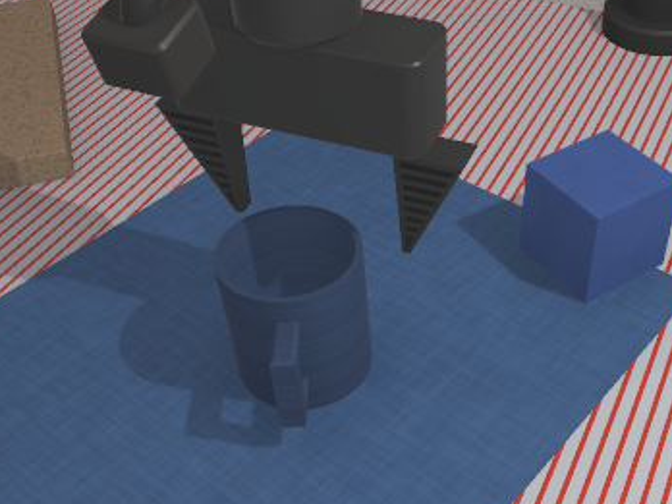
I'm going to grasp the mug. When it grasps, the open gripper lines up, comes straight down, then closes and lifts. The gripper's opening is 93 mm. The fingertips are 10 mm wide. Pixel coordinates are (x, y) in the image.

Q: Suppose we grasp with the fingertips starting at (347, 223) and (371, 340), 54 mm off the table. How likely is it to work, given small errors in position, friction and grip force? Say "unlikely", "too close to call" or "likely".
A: unlikely
